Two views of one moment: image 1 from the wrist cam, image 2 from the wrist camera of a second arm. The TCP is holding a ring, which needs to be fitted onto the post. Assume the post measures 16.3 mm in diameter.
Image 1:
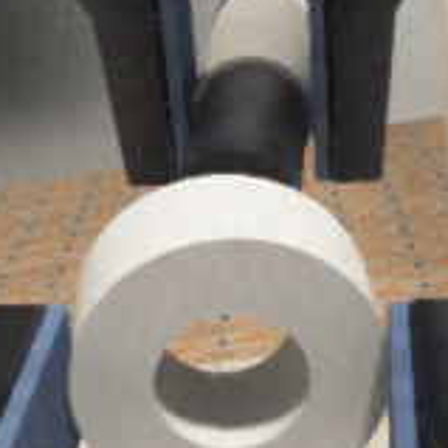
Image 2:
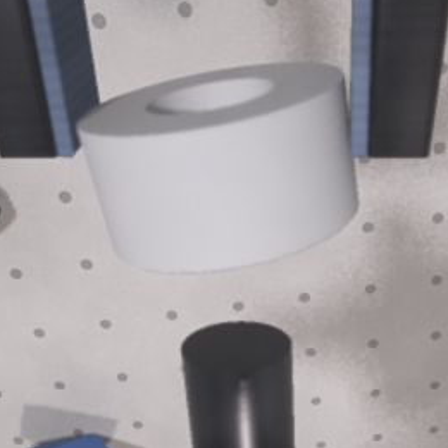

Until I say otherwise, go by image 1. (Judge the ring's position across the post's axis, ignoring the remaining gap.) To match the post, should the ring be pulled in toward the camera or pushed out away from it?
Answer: Pulled in
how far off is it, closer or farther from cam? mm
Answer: farther, 5.6 mm
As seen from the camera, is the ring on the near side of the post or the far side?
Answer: far
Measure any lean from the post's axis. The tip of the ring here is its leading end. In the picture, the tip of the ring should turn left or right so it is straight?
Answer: right
